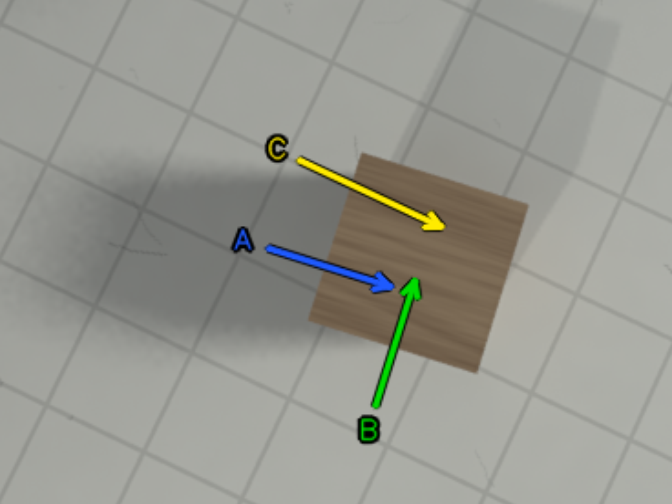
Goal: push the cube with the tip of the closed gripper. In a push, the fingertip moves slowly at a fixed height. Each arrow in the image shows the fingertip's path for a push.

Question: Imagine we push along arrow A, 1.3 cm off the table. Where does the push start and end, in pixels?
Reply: From (269, 248) to (389, 286)

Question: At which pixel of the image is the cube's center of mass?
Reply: (422, 259)

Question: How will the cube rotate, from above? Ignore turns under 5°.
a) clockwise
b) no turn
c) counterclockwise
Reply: c
